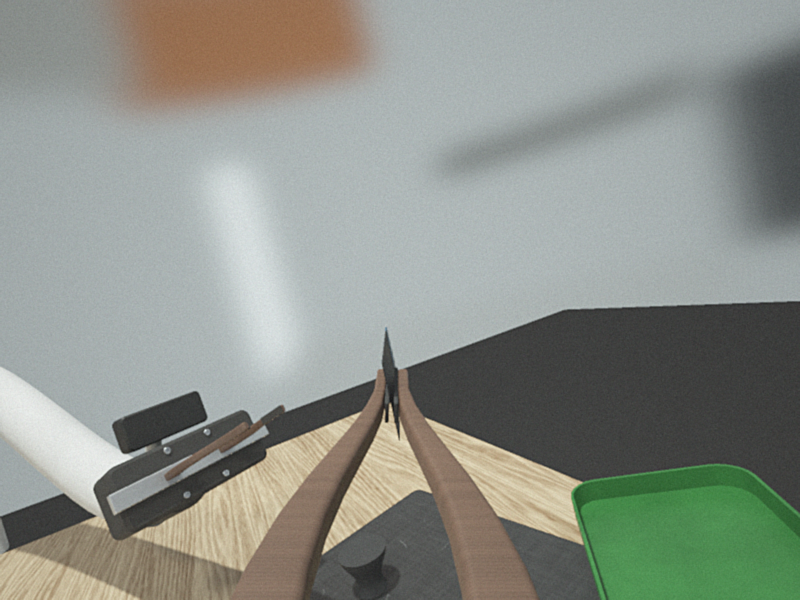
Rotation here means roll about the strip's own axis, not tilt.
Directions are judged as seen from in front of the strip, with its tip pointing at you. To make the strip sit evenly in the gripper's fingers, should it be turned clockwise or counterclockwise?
Counterclockwise
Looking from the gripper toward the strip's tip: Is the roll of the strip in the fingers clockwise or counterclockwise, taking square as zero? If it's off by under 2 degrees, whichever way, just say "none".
Counterclockwise
